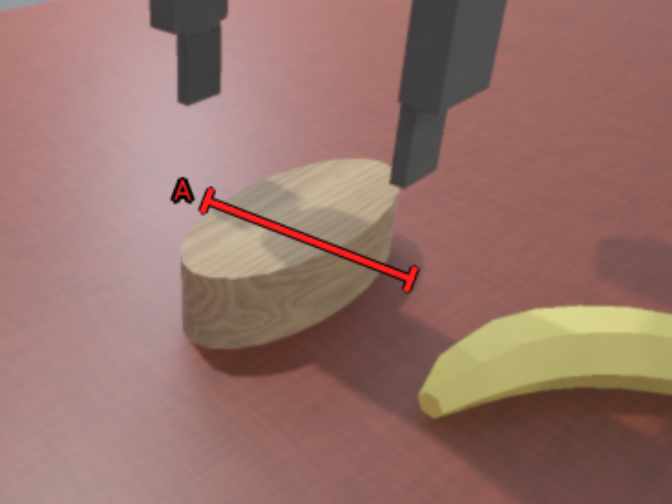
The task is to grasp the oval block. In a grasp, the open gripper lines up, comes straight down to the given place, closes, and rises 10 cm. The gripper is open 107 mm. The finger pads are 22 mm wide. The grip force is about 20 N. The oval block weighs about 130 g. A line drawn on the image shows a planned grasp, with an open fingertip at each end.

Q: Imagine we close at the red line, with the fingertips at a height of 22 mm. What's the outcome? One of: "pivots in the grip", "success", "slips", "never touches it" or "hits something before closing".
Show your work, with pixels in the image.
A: Open fingertips: (207, 200) and (410, 279)
Way in: clear.
The fingers overlap it by 14 mm from their tips.
Width at the pads: 60 mm
Once gripped, the pads press on it head-on.
Weight: about 130 g
Center of mass: (295, 244), 2 mm horizontally from the middle of where it's gripped
The pads can hold that.
Answer: success
